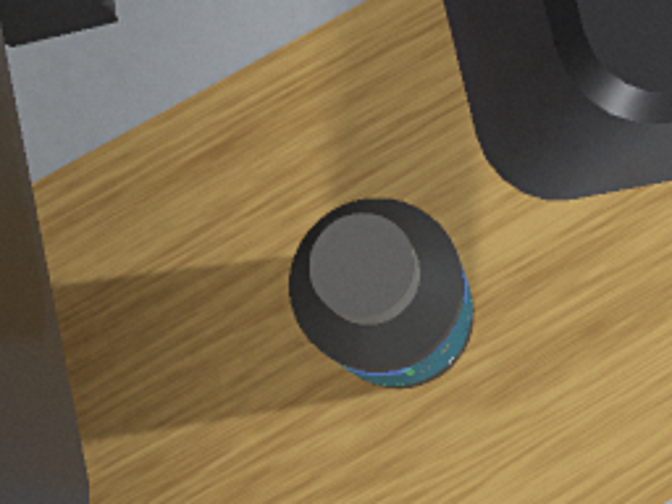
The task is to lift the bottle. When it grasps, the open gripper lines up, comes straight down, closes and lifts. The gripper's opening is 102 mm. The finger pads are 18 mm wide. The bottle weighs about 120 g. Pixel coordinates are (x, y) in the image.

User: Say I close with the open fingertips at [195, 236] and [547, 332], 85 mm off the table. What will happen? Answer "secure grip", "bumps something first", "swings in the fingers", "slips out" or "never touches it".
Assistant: secure grip
